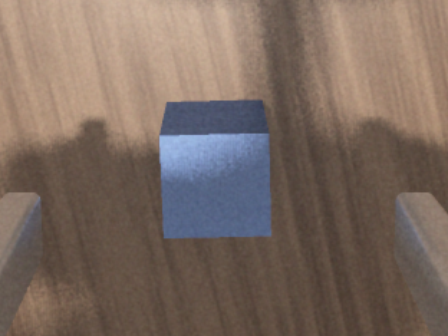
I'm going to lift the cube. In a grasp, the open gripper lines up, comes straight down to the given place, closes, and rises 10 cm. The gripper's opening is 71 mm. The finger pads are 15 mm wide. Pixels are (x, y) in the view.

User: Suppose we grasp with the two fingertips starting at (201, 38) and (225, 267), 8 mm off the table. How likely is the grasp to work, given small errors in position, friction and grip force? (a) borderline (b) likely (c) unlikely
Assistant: b
